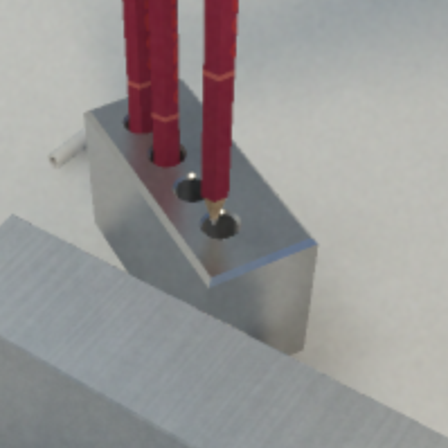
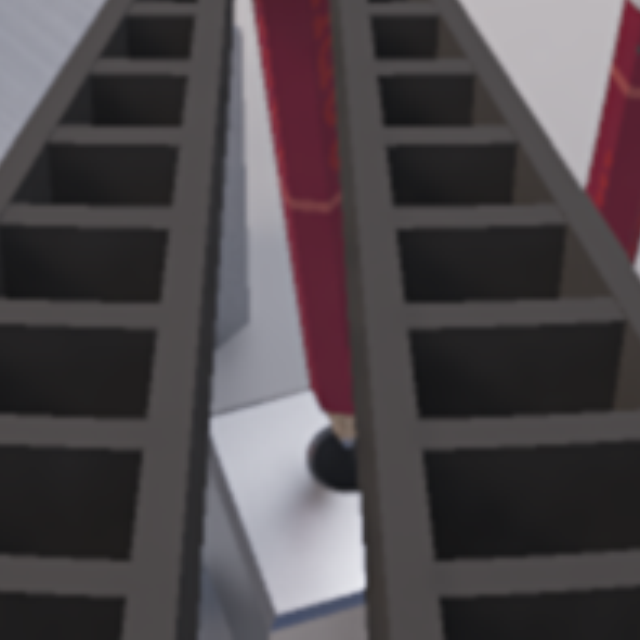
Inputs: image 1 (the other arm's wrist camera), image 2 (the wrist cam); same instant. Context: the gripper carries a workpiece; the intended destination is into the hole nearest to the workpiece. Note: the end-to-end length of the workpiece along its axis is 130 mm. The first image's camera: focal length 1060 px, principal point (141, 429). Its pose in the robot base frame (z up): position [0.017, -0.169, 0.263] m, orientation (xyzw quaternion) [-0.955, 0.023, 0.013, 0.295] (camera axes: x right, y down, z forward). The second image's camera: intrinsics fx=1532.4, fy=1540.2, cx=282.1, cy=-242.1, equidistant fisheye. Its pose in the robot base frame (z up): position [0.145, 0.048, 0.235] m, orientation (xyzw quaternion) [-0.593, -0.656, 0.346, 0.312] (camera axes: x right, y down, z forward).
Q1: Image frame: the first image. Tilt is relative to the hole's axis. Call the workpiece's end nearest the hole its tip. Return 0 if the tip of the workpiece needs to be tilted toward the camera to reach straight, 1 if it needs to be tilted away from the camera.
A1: 0
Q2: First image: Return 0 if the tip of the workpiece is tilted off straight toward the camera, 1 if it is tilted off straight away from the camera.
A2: 1
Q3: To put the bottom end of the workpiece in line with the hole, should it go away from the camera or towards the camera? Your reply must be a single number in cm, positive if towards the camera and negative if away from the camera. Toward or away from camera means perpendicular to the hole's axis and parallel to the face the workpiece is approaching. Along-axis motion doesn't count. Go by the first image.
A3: 0.0
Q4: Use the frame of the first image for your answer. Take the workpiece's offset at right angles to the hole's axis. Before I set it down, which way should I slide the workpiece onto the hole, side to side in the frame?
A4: Right
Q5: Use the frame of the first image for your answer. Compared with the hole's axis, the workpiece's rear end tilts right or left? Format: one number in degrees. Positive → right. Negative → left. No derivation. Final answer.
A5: 0
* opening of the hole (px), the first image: (220, 224)
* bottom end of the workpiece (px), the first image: (213, 224)
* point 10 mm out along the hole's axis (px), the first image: (221, 197)
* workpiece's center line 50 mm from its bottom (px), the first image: (218, 88)
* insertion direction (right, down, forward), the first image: [0.04, 0.56, 0.83]
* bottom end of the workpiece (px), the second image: (348, 444)
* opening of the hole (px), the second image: (348, 457)
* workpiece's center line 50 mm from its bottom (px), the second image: (320, 219)
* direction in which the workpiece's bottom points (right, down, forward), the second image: [0.09, 0.83, 0.55]
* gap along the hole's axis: 0.0 cm
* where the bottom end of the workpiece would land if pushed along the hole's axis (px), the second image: (348, 445)
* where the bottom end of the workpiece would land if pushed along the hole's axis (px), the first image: (213, 224)
